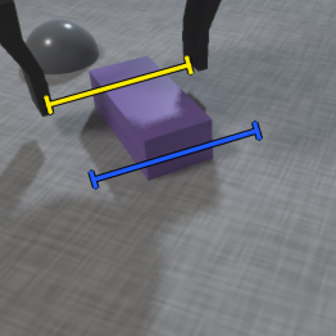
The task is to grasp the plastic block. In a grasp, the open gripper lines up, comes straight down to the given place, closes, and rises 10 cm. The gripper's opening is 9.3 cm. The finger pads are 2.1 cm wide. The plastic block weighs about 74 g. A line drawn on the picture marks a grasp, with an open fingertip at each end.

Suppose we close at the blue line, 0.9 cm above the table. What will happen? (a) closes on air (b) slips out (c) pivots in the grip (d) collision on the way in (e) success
e
